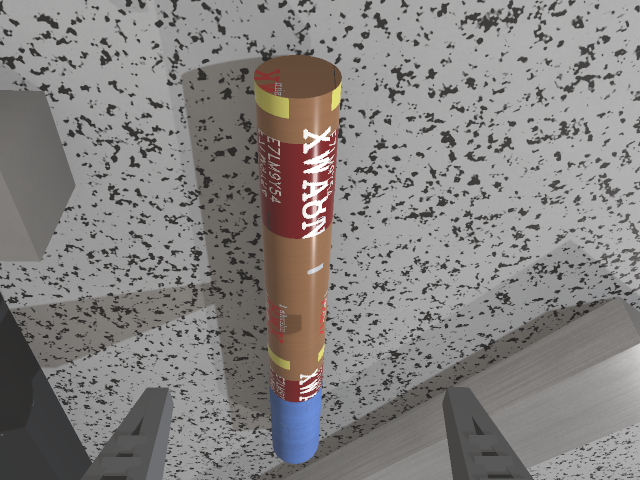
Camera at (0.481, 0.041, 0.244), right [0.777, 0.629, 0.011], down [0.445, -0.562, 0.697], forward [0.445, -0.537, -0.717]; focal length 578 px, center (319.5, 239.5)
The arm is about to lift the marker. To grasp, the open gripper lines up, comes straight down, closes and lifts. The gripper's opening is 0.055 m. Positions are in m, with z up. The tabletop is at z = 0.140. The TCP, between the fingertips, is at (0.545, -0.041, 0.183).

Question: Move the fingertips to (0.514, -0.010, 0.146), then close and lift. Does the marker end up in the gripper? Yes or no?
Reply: Yes

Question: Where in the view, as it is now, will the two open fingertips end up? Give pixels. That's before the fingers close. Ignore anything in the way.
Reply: (140, 111) and (424, 113)

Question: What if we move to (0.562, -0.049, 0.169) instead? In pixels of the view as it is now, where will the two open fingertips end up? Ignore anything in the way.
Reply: (230, 381) and (459, 380)

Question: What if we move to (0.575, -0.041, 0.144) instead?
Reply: (296, 306) and (497, 306)

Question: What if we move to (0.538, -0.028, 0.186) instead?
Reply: (173, 368) and (478, 368)
